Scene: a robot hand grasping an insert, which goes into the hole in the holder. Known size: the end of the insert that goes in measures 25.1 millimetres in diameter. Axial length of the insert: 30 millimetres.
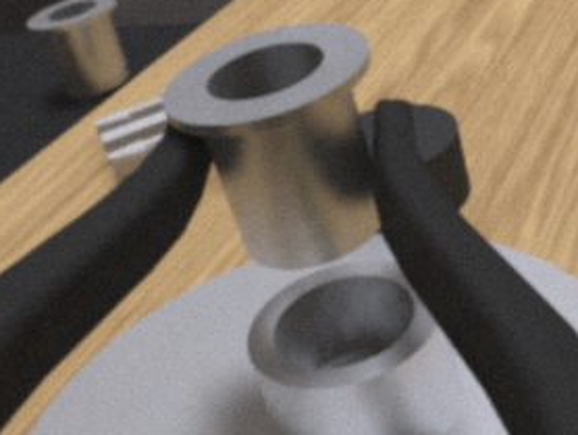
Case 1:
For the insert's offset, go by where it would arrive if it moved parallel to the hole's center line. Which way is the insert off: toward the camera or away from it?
Away from the camera, 4.6 mm.

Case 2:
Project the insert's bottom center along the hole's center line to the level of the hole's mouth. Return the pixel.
(338, 305)

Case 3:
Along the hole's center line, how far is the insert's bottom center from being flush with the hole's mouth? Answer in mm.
17.4 mm

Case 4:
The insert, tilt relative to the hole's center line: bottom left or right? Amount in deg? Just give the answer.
Right, 1°

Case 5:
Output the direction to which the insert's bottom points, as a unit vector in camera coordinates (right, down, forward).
[0.24, 0.86, 0.45]

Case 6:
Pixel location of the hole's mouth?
(343, 319)

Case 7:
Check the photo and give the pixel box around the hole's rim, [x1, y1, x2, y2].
[273, 275, 414, 368]

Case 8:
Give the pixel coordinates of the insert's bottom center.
(314, 224)

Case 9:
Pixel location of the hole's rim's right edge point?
(412, 298)

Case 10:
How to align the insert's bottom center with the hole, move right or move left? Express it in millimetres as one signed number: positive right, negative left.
0.2
